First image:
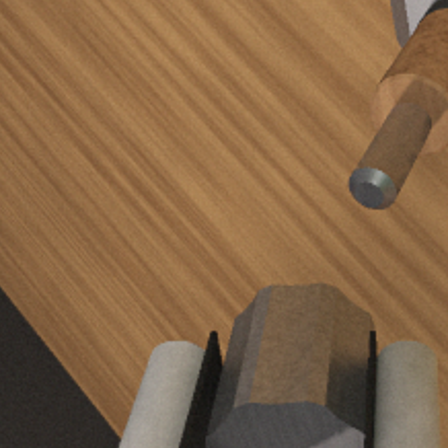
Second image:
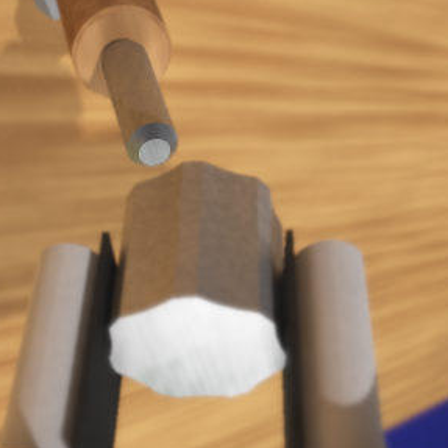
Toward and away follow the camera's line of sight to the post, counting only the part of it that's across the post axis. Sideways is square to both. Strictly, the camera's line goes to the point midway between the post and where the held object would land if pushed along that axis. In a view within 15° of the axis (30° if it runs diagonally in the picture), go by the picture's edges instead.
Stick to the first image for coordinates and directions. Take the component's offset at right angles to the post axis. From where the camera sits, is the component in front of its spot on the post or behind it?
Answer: behind
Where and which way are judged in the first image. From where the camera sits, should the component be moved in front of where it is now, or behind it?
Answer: in front
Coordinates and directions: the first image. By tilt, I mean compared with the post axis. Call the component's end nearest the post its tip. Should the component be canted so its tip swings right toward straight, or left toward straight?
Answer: Right
